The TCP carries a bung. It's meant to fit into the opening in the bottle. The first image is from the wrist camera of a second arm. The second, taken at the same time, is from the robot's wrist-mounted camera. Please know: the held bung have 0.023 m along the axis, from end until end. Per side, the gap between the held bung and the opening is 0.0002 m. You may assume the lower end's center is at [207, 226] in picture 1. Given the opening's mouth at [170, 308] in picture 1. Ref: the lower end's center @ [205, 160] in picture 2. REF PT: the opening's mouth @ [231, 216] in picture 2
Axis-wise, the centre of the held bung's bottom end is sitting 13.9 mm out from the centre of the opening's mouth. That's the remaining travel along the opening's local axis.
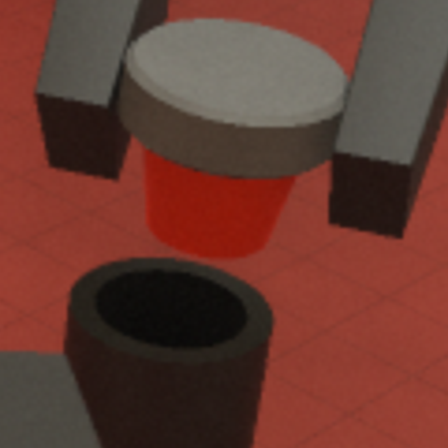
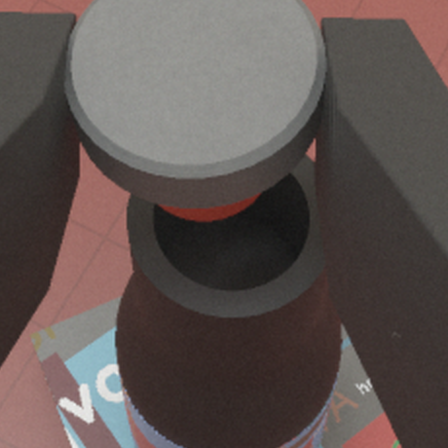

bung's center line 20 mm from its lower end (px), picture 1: [234, 90]
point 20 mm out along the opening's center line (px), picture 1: [189, 176]
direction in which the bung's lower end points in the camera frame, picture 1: [-0.08, 0.83, 0.55]
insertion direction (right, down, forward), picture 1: [-0.04, 0.85, 0.53]
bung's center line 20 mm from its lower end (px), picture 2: [195, 73]
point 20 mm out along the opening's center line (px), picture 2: [233, 143]
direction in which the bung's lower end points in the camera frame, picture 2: [0.07, 0.58, 0.81]
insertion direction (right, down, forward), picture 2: [0.02, 0.56, 0.83]
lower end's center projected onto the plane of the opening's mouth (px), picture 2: [205, 209]
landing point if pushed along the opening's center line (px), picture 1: [193, 316]

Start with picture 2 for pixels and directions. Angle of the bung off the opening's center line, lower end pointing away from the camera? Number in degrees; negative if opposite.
-1

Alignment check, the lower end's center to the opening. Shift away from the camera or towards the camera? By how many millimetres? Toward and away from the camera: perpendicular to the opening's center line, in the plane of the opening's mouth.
towards, 1.0 mm

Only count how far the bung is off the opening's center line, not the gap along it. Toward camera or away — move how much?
1.0 mm toward the camera.

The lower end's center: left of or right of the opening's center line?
left

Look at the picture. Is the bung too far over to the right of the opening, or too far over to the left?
left

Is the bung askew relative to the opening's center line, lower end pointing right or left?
right

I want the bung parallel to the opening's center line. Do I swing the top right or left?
right
